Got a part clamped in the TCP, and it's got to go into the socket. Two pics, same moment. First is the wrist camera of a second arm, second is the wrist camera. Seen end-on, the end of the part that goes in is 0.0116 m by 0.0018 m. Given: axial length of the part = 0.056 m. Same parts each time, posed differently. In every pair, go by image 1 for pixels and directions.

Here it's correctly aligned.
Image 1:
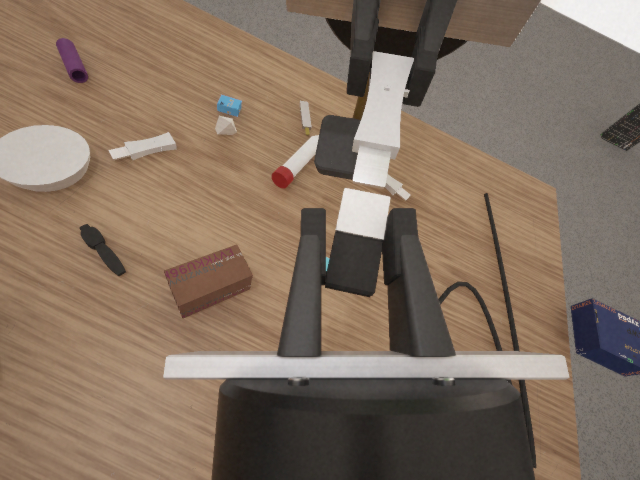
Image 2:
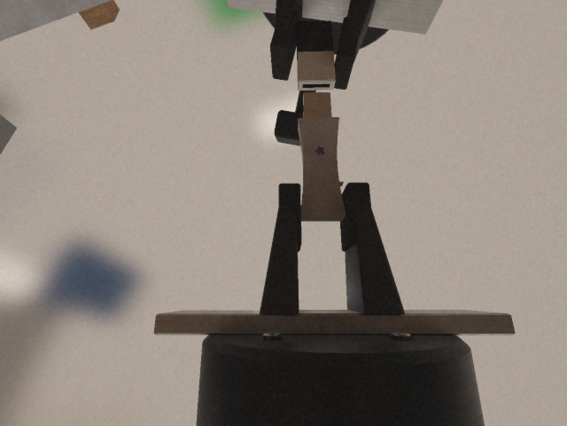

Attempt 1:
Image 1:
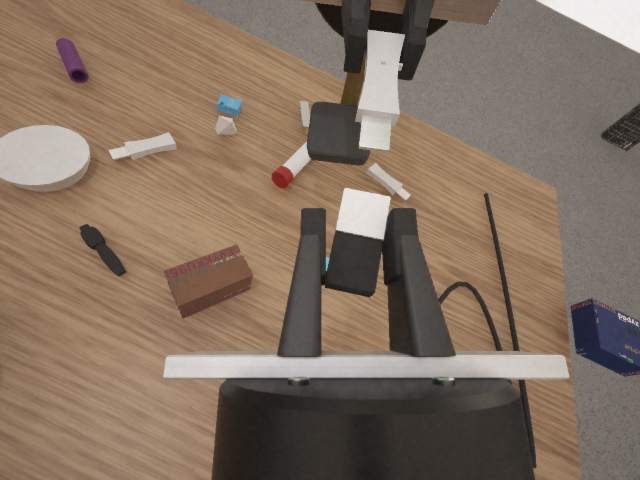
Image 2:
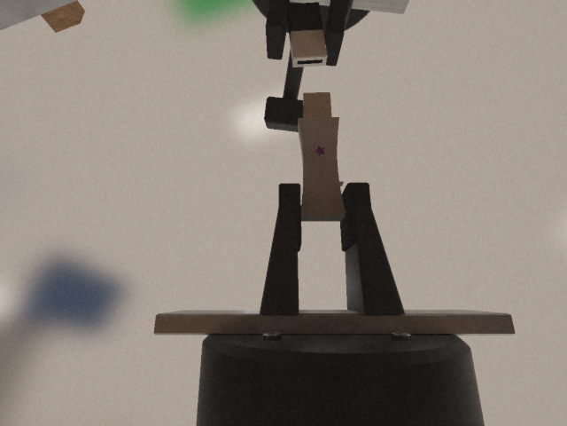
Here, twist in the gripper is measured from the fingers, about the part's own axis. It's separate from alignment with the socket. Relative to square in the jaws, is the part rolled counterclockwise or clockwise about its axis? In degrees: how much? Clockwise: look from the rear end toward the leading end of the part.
0.0 degrees

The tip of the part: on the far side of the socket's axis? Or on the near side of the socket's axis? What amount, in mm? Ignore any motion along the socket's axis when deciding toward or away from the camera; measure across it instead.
Far side, 5.6 mm

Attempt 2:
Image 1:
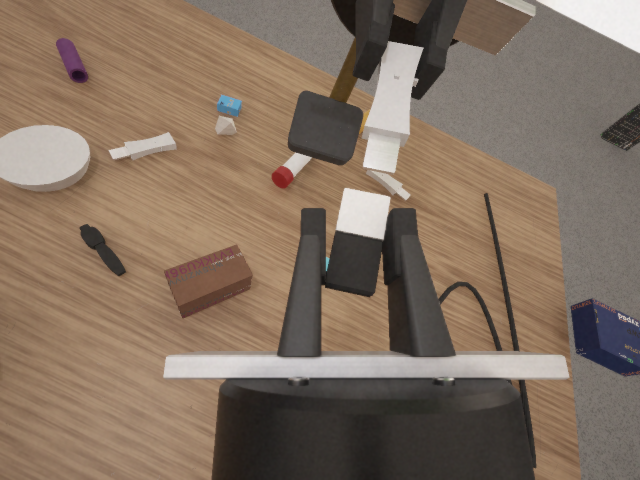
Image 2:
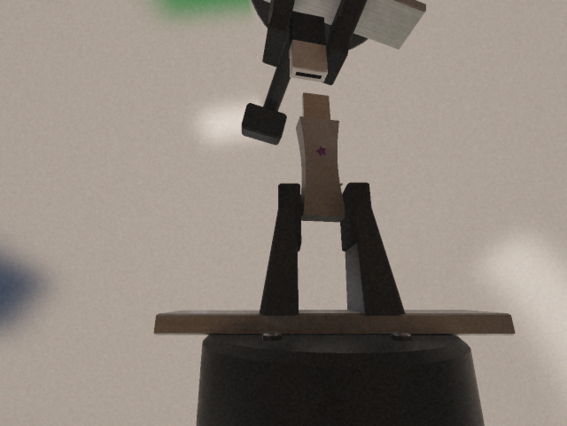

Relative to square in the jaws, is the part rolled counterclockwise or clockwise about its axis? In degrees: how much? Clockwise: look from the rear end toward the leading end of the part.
Clockwise, 12.0 degrees

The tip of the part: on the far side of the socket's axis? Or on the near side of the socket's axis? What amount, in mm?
Far side, 0.5 mm

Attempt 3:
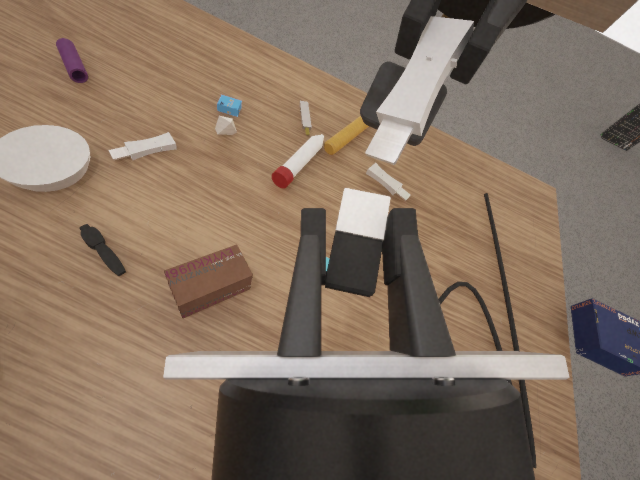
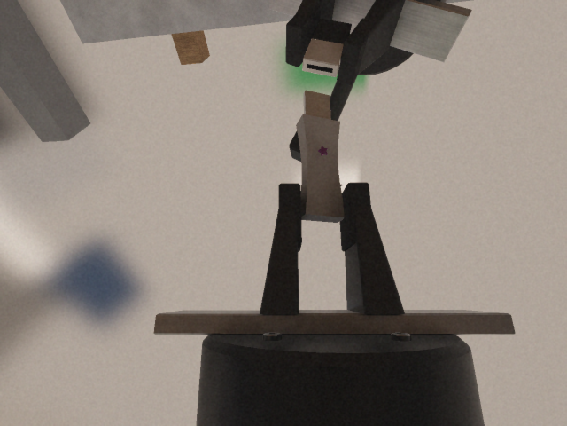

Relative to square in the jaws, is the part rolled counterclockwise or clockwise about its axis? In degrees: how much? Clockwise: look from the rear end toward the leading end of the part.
Clockwise, 18.7 degrees

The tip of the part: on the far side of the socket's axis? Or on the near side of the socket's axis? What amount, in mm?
Near side, 2.2 mm

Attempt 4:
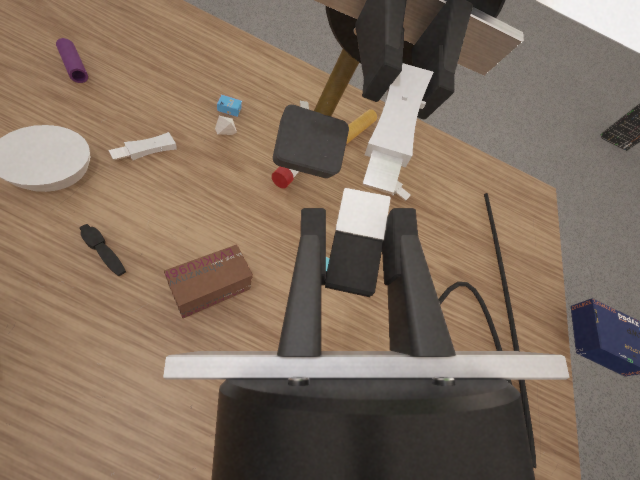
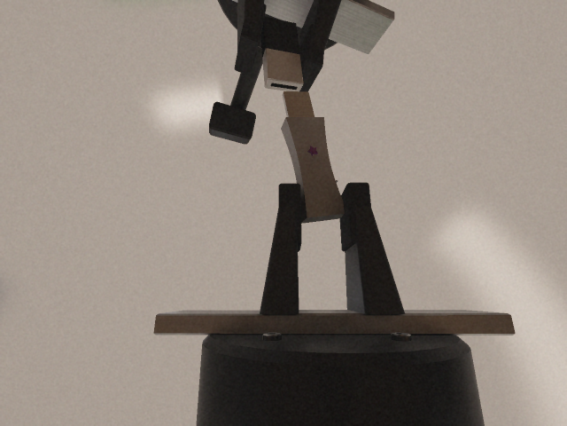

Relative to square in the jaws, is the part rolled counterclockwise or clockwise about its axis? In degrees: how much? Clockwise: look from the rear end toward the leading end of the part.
Clockwise, 16.7 degrees

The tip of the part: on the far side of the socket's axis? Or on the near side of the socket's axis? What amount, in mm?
Far side, 2.9 mm
